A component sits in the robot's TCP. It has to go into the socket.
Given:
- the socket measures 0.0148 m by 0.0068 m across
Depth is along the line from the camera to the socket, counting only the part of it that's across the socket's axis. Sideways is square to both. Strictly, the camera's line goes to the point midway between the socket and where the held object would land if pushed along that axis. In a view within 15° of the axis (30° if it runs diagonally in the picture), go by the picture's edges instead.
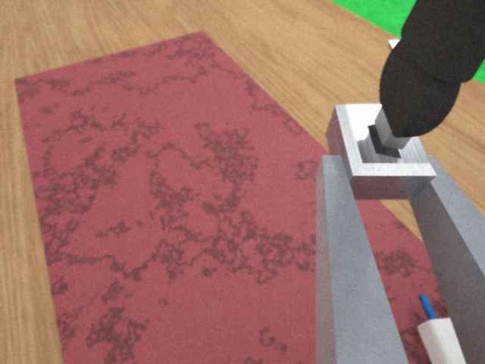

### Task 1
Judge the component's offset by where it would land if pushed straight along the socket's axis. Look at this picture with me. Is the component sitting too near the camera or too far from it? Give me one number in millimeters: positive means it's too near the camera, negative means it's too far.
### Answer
-1.7 mm

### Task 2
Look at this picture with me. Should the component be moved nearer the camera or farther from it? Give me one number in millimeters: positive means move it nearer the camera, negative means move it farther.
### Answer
+1.7 mm
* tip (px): [386, 133]
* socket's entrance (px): [382, 138]
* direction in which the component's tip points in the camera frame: [0.02, 0.54, 0.84]
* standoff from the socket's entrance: 0.9 mm
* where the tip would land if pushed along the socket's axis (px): [385, 135]
